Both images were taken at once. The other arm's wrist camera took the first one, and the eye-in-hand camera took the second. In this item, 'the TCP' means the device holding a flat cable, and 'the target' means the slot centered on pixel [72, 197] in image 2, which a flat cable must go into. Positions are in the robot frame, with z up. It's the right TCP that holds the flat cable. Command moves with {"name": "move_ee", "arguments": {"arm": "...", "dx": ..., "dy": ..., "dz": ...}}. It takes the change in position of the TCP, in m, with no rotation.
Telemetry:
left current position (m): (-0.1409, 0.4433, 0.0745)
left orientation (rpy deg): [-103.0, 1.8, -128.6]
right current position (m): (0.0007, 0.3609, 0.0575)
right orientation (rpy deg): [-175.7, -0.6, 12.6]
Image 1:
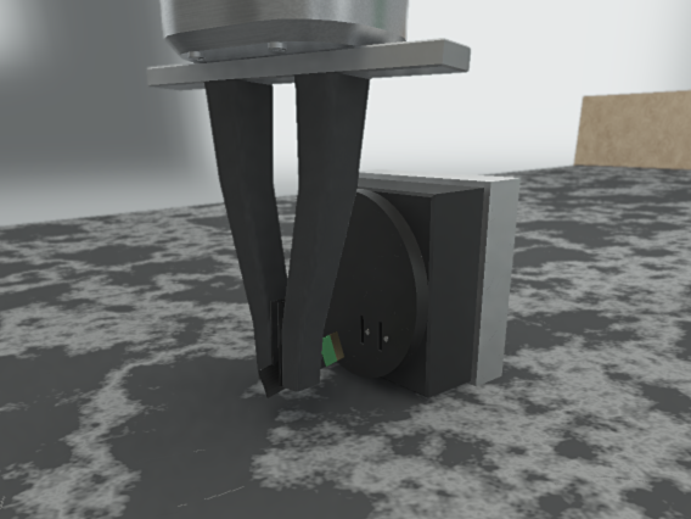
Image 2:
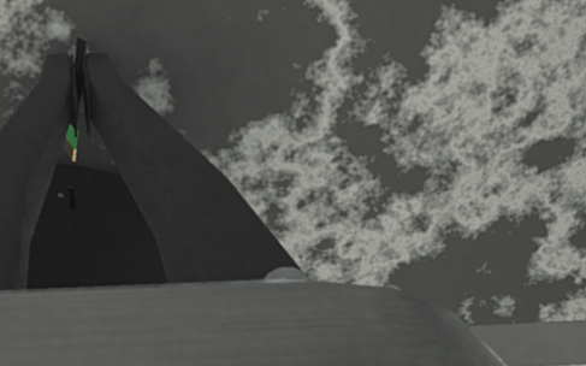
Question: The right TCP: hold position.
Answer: {"name": "move_ee", "arguments": {"arm": "right", "dx": 0.0000, "dy": 0.0000, "dz": 0.0000}}
